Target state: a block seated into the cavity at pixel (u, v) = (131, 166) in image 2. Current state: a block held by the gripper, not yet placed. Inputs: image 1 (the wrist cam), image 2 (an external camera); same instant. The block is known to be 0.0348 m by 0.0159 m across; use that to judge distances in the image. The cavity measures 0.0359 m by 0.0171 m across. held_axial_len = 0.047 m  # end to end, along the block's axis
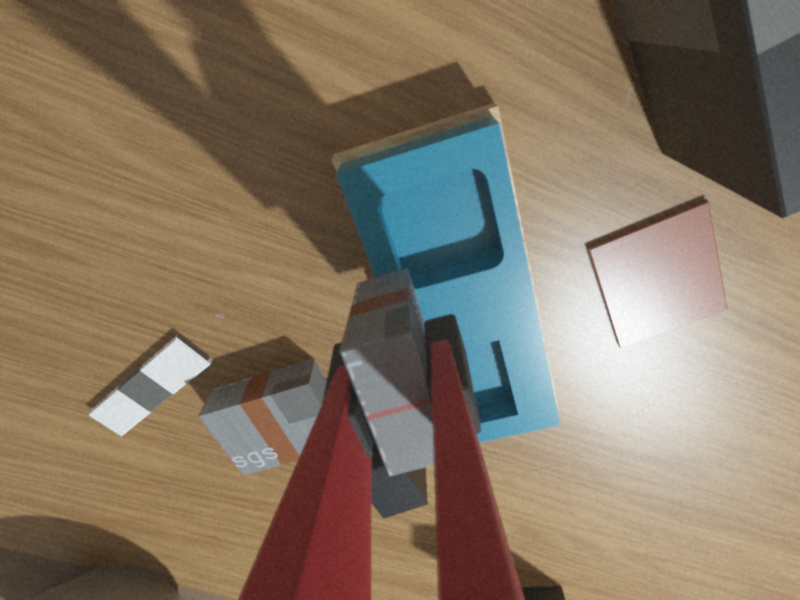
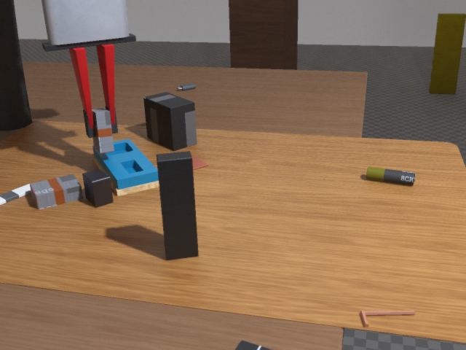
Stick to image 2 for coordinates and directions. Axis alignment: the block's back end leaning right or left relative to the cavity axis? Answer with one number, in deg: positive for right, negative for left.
1
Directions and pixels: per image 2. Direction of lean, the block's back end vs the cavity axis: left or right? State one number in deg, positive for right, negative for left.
1
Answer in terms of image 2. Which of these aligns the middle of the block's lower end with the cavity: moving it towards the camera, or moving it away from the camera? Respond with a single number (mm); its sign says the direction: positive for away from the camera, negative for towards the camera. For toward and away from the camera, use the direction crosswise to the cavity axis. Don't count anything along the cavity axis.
-34
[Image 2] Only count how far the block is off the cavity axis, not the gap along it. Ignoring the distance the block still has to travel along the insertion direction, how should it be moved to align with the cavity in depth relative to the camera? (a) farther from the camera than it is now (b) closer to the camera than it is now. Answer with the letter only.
b
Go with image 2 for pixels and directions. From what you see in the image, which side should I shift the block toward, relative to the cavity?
The right
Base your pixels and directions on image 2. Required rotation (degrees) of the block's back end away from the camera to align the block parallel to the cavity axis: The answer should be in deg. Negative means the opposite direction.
-10
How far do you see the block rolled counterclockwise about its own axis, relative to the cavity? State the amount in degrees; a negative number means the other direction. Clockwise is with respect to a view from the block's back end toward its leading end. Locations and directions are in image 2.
0
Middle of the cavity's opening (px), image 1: (486, 384)
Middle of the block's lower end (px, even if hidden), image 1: (399, 325)
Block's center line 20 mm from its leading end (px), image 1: (399, 354)
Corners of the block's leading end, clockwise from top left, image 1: (359, 283), (406, 269), (437, 365), (392, 377)
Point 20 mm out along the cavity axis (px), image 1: (495, 424)
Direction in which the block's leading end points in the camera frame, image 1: [0.00, -0.34, 0.94]
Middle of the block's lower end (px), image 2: (104, 150)
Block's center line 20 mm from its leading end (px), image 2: (102, 133)
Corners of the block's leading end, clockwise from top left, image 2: (94, 148), (107, 146), (113, 151), (100, 153)
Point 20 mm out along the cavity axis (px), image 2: (129, 150)
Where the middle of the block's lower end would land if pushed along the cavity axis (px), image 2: (105, 158)
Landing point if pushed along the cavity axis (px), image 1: (399, 309)
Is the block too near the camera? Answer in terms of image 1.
Yes
